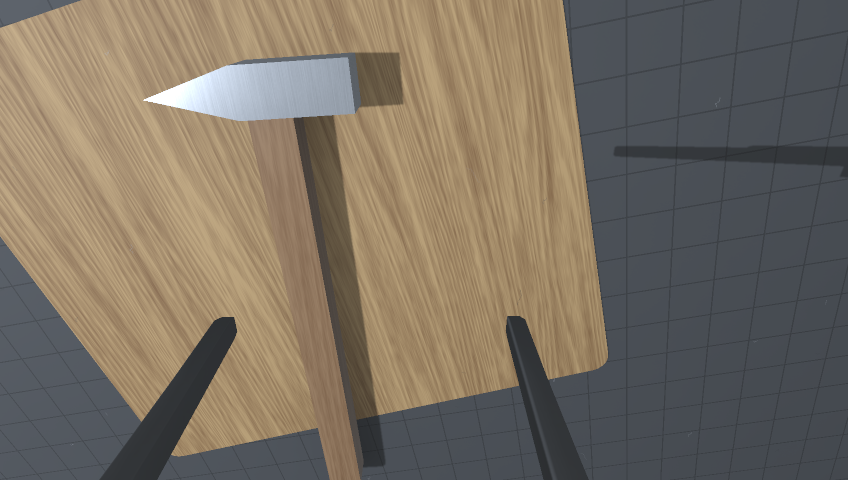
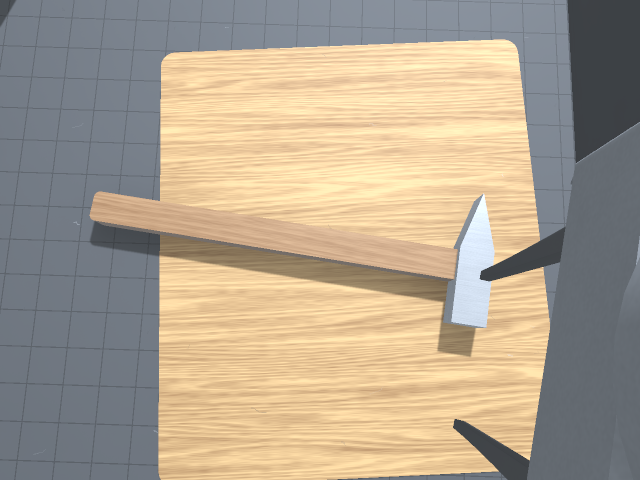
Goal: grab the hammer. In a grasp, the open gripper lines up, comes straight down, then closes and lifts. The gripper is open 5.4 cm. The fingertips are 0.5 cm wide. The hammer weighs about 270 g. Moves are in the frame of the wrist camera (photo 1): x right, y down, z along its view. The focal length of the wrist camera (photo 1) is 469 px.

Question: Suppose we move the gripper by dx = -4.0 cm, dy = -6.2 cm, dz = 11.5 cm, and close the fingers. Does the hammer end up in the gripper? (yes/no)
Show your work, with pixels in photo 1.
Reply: Open fingertips: (248, 137) and (370, 137)
Their height above the table: 0.6 cm
Way in: clear.
The fingers overlap it by 1.0 cm from their tips.
Width at the pads: 1.9 cm
Once gripped, the pads press on it head-on.
Weight: about 270 g
Center of mass: (283, 135), 0.3 cm horizontally from the middle of where it's gripped
The pads can hold that.
Answer: yes
